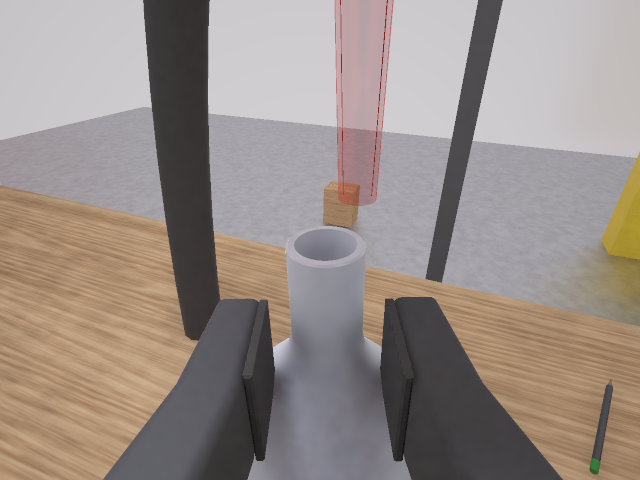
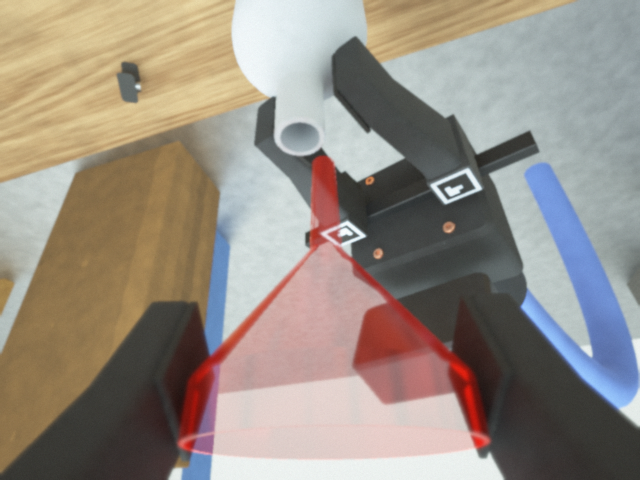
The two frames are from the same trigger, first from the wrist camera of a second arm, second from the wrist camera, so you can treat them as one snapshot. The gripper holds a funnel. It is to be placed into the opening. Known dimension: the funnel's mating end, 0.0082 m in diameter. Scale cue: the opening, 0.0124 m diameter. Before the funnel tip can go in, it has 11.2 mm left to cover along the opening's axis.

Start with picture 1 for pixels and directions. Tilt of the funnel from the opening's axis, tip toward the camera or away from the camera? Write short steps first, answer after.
If it were straight, the funnel would be seen about 67° from end-on
It's seen about 68° from end-on
Its back end leans 68 - 67 = 1° away from the camera, so its tip points toward the camera
Answer: Toward
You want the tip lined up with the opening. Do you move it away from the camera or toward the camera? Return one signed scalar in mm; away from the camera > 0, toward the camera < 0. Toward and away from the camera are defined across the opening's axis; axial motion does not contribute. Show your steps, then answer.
Picture 1: tip at (357, 198), opening at (325, 243)
Picture 2: tip at (323, 163), opening at (300, 138)
Let g be the gap along the axis, d the offset away from picture 1's camera, and s the offset to the right in picture 1
s ≈ 5.7 mm
In picture 1 it looks 7.7 mm out along the axis: 0.86 g + 0.5 d - 0.02 s = 7.7
In picture 2 it looks 7.3 mm out along the axis: 0.68 g - 0.59 d - 0.44 s = 7.3
Solving: g = 11.2 mm, d = -3.7 mm
Answer: 3.7
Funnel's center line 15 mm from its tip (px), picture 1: (360, 107)
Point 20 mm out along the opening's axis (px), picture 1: (324, 142)
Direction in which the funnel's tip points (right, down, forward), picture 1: [0.02, 0.89, 0.46]
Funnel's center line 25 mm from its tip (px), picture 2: (325, 233)
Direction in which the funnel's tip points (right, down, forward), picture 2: [0.00, -0.83, 0.56]
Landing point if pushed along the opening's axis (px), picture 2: (322, 137)
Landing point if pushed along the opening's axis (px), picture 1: (355, 254)
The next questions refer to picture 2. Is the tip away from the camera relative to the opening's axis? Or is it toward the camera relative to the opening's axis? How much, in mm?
0.1 mm toward
